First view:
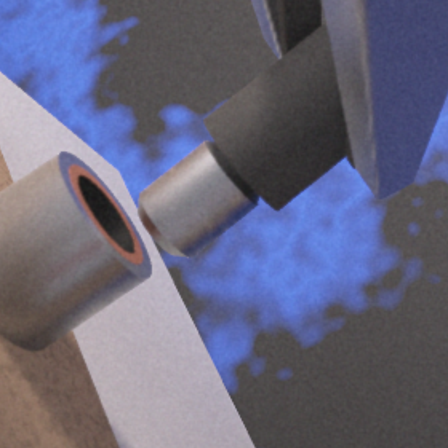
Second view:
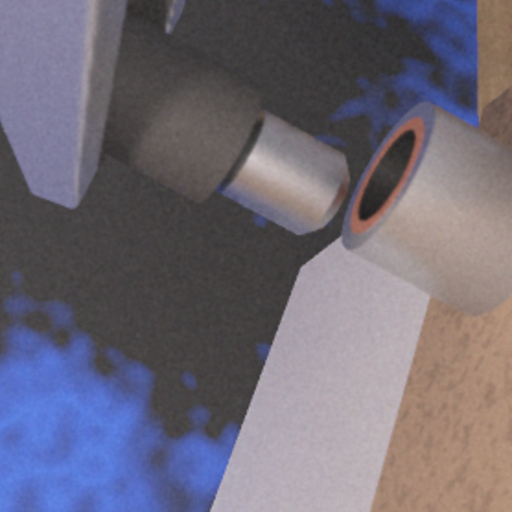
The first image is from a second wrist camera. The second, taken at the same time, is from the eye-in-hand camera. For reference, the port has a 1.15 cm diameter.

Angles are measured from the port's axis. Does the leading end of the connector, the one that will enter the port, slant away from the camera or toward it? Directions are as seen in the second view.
away
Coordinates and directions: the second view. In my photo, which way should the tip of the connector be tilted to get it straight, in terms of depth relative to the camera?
Toward the camera
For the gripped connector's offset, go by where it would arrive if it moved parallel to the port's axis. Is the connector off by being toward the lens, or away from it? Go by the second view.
Away from the lens, 7.9 mm.
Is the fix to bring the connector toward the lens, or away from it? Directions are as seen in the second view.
Toward the lens, 7.9 mm.
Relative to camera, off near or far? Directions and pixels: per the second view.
Far
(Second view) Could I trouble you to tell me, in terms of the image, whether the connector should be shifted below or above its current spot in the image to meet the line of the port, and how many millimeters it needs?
Above, 5.5 mm
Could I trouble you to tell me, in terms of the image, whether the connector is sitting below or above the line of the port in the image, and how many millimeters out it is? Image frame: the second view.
Below, 5.5 mm
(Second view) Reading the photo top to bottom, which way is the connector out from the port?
Toward the bottom
